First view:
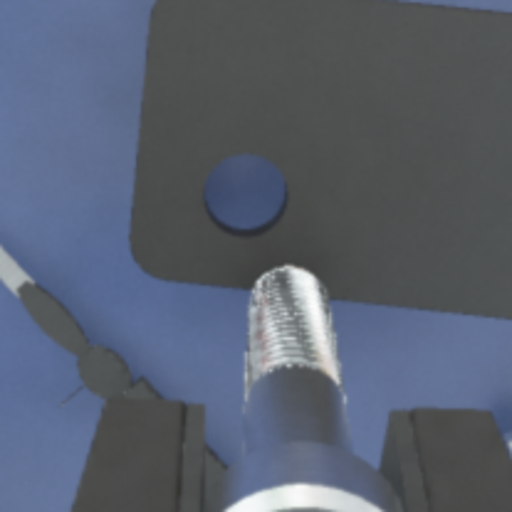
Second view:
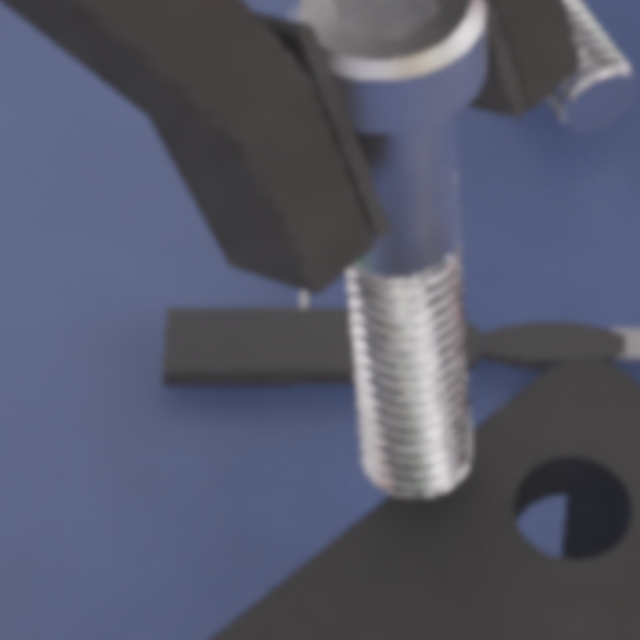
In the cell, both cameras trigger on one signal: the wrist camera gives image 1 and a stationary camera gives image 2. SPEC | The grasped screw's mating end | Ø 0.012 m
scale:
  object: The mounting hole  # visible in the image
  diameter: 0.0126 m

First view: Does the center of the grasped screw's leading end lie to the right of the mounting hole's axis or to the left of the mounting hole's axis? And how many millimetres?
right, 6.7 mm

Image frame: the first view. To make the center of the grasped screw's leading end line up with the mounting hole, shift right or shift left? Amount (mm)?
left, 6.7 mm

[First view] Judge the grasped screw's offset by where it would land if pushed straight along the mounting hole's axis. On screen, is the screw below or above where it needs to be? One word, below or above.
below

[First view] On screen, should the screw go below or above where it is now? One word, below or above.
above

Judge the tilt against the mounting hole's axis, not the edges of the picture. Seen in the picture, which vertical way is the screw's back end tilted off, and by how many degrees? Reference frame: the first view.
Down, 7°

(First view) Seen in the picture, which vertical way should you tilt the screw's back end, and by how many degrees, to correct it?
Up, 7°

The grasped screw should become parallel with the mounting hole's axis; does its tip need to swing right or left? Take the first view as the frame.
left
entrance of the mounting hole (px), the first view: [245, 196]
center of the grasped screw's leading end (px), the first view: [288, 301]
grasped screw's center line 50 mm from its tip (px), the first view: [300, 496]
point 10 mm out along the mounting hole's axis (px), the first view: [246, 207]
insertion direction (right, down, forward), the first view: [0.04, -0.18, 0.98]
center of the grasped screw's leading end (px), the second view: [417, 458]
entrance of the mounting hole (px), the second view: [573, 507]
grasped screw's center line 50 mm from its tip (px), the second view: [392, 108]
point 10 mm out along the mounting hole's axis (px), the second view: [578, 451]
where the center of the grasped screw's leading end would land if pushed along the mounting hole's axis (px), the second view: [417, 462]
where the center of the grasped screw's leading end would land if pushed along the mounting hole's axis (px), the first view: [288, 300]

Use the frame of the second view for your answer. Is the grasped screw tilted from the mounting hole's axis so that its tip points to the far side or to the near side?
near side

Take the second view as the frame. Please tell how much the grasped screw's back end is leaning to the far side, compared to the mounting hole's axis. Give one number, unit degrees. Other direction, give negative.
6
